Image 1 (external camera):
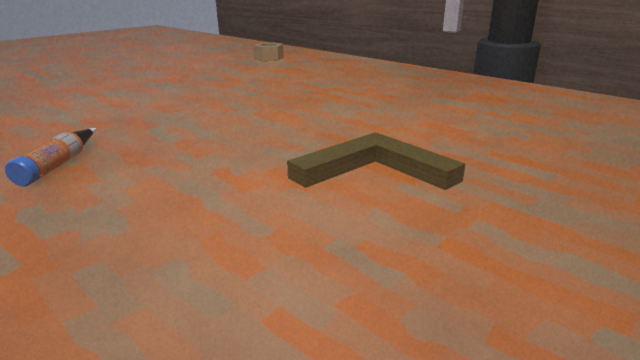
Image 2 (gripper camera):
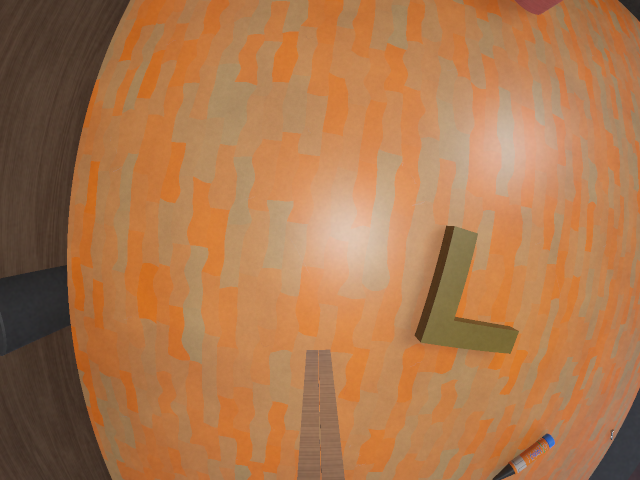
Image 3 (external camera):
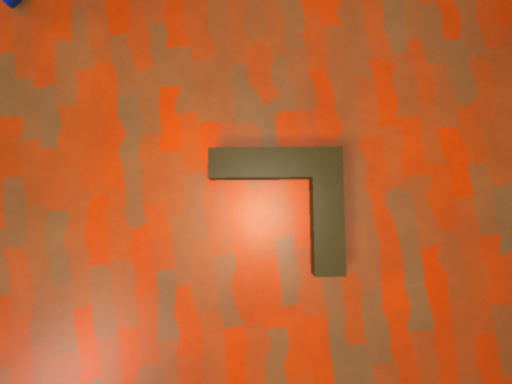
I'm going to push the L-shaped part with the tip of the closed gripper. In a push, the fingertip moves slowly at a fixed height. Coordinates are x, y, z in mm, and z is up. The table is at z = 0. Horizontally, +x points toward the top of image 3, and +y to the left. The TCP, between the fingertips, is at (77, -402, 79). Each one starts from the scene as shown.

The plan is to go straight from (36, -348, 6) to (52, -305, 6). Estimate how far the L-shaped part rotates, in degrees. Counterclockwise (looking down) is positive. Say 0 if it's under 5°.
-6

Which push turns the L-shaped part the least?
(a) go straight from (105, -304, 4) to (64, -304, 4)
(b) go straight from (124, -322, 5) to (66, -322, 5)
(a)

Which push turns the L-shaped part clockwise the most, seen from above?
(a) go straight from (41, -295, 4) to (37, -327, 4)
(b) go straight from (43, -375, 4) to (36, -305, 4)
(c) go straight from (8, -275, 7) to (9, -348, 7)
(b)
